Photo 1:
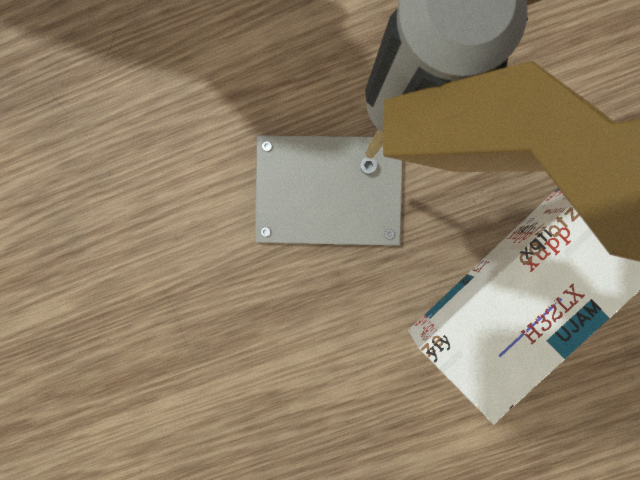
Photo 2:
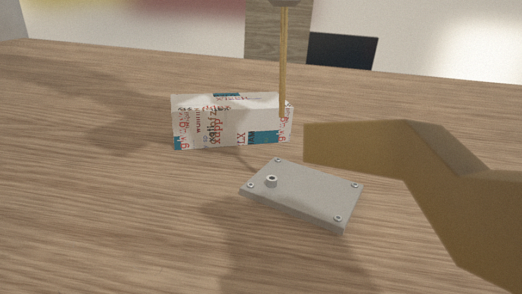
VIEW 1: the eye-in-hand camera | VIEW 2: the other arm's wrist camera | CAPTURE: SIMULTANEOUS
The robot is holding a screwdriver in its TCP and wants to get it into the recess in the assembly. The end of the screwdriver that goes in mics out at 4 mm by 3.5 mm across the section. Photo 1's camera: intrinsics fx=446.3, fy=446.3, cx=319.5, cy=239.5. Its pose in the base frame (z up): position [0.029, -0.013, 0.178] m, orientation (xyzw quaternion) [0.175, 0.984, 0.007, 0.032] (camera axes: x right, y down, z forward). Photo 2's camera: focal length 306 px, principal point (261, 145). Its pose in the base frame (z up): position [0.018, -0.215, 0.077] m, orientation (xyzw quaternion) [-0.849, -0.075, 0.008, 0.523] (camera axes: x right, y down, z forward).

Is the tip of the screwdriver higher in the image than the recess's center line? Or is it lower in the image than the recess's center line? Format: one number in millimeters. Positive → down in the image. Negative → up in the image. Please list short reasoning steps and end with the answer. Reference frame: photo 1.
Tip at (370, 153), recess at (368, 165)
Gap along the axis ≈ 44.6 mm
Pushed straight in, it lands at (365, 169)
Its miss has a component of 4.3 px down in the image
Scale that way ≈ 2.1 px/mm
Offset = 4.3 / 2.1 = 2.0 mm
Final answer: 2.0

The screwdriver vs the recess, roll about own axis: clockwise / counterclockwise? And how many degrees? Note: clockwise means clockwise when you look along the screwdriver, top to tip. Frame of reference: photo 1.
Unclear from this view: probably between 8° clockwise and 20° counterclockwise. A closer look or another angle would help.

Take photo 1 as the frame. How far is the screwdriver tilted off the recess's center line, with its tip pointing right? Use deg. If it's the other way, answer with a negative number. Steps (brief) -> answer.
Tip at (370, 153)
50 mm back along its center line: (393, 118)
If it were straight, that would be at (379, 122)
The difference has a component of 13.3 px right
At about 3.78 px/mm, that's 13.3 / 3.78 = 3.5 mm
Its top leans asin(3.5 / 50) = 4° that way, so its tip points left
Final answer: -4

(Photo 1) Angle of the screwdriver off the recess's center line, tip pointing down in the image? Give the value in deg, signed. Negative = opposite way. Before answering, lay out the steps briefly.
Tip at (370, 153)
50 mm back along its center line: (393, 118)
If it were straight, that would be at (379, 122)
The difference has a component of 3.2 px up in the image
At about 3.78 px/mm, that's 3.2 / 3.78 = 0.8 mm
Its top leans asin(0.8 / 50) = 1° that way, so its tip points down in the image
Final answer: 1

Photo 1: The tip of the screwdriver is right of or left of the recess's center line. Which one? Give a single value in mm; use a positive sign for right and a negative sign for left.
-1.6
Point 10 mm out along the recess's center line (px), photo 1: (369, 162)
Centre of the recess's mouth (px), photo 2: (272, 177)
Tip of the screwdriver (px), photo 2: (281, 116)
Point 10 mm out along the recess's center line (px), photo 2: (273, 165)
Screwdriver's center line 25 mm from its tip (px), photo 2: (282, 76)
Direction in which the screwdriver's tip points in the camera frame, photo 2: [0.00, 0.90, 0.44]
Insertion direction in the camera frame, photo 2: [-0.07, 0.89, 0.45]
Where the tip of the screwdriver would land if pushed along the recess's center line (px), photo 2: (275, 177)

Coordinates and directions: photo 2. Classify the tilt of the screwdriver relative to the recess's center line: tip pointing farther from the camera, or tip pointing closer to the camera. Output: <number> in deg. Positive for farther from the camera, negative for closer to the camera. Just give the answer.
-1

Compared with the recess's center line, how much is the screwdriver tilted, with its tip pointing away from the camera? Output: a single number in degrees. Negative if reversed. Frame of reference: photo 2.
-1

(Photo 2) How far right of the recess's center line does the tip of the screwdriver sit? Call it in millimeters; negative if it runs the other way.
2.2

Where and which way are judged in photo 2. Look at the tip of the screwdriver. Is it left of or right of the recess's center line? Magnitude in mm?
2.2 mm right
